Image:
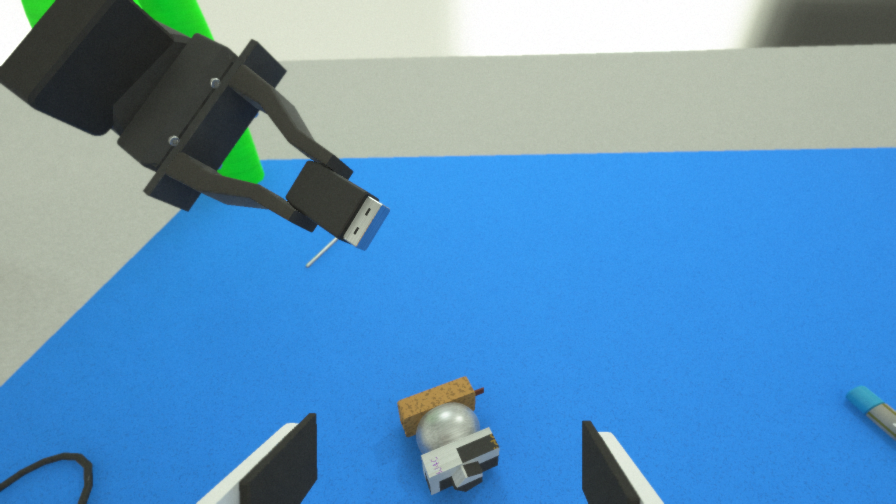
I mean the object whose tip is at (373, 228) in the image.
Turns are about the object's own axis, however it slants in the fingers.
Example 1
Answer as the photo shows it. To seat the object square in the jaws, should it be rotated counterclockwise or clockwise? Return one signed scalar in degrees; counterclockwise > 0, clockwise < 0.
-4
